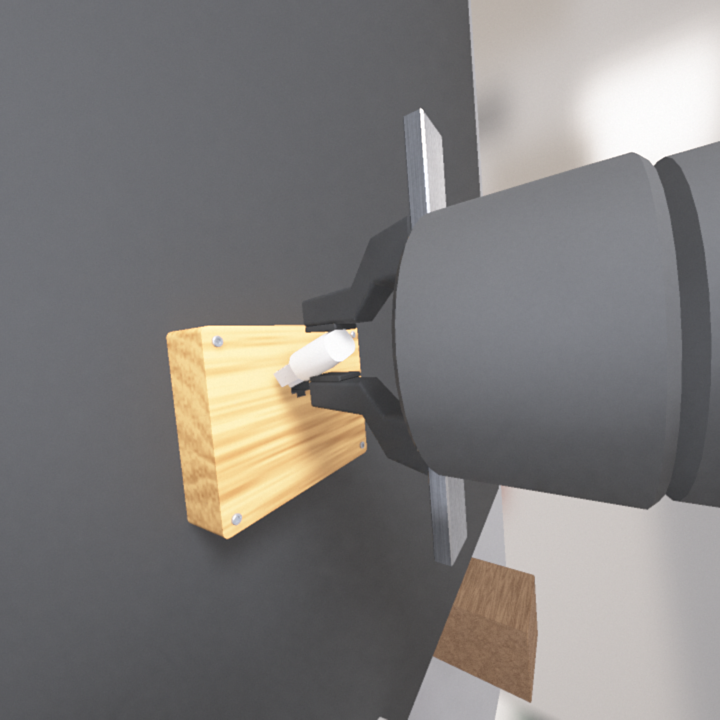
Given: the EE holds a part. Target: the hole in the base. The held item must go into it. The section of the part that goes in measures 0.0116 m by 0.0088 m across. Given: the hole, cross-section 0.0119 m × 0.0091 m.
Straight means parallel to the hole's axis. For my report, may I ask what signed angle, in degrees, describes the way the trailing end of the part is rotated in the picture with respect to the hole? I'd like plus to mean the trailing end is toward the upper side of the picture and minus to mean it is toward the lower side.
+17°
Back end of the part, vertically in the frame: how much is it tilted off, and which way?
17°, up
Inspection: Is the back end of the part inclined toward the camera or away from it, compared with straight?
The back end is inclined 12° toward the camera.
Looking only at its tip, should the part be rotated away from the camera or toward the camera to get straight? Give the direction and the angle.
Toward the camera, 12°
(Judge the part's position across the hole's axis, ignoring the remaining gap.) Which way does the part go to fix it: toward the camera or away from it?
Away from the camera, 12.5 mm.
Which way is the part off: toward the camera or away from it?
Toward the camera, 12.5 mm.
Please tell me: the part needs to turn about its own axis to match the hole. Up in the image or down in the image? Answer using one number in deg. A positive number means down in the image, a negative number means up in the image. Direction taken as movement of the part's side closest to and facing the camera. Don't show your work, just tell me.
-20
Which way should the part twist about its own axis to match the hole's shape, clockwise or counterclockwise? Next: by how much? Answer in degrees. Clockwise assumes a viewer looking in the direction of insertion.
Clockwise, 20°
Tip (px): [286, 374]
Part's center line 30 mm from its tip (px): [330, 349]
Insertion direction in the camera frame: [-0.84, 0.04, 0.54]
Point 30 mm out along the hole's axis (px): [353, 384]
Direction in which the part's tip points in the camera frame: [-0.68, 0.33, 0.65]
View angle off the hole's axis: 47°
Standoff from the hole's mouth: 4.0 mm
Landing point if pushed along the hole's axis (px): [280, 374]
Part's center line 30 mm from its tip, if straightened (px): [343, 373]
